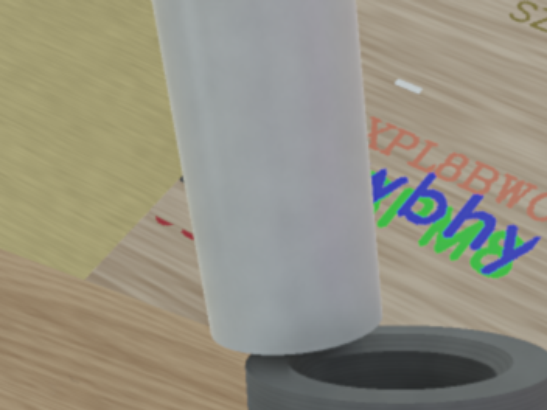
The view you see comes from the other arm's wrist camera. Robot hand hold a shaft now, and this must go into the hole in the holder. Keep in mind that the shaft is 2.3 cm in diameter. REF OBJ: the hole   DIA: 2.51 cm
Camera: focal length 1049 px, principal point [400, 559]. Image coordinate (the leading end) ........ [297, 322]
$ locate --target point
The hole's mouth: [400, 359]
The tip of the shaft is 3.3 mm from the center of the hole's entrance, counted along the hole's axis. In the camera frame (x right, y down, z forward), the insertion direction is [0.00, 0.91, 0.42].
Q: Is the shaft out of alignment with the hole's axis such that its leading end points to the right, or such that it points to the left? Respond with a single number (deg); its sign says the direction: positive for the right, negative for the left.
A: 5
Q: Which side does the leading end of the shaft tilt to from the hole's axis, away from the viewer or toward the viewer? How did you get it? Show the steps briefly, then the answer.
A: If it were straight, the shaft would be seen about 78° from end-on
It's seen about 71° from end-on
Its back end leans 78 - 71 = 7° toward the viewer, so its leading end points away from the viewer
Answer: away
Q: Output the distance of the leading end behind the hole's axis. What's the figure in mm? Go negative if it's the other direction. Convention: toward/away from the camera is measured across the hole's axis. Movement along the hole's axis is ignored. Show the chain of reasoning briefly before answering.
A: Leading end at [297, 322], hole at [400, 359]
Gap along the axis ≈ 3.3 mm
Pushed straight in, it lands at [298, 346]
Its miss has a component of 13.6 px away from the viewer
Scale that way ≈ 1.84 px/mm
Offset = 13.6 / 1.84 = 7.4 mm
Answer: 7.4
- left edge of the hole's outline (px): [304, 360]
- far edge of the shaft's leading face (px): [298, 294]
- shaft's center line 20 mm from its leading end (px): [276, 166]
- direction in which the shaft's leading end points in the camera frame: [0.07, 0.84, 0.54]
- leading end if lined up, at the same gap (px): [400, 333]
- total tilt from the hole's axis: 9 degrees
